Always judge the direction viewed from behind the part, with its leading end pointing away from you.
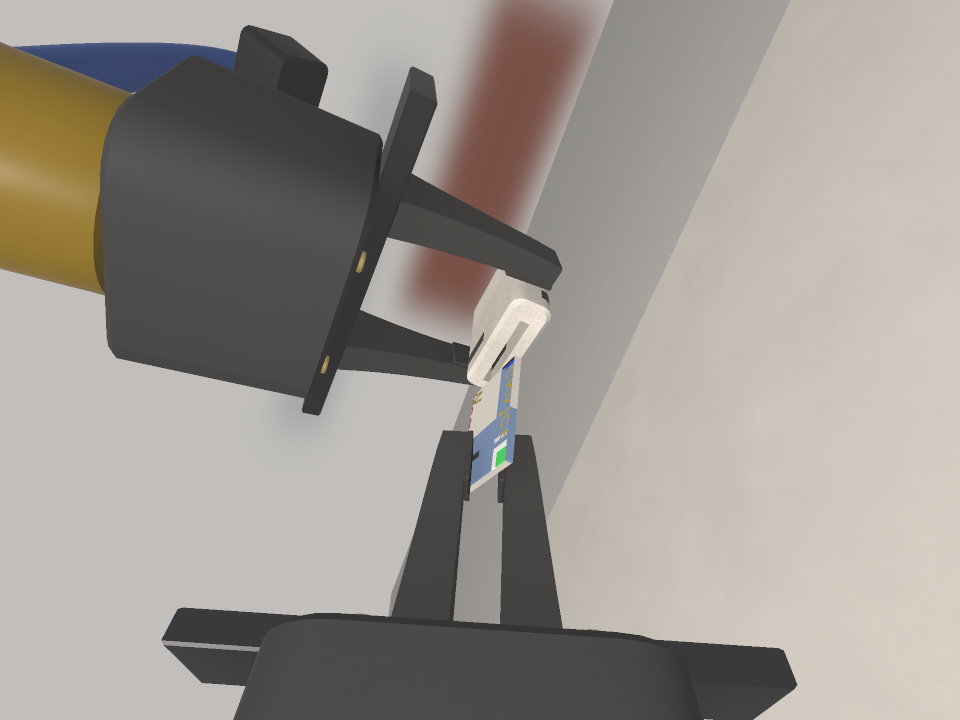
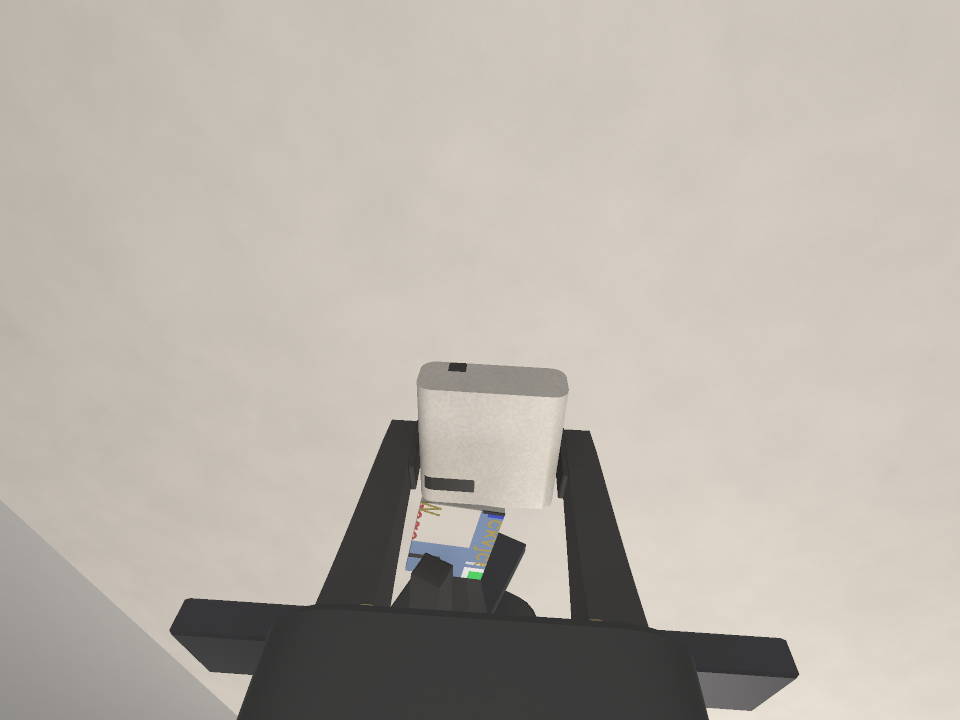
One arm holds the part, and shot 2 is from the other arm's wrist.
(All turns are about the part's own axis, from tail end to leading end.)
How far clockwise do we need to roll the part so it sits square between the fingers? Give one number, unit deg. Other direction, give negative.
-27
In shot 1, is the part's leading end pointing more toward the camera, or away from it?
Away
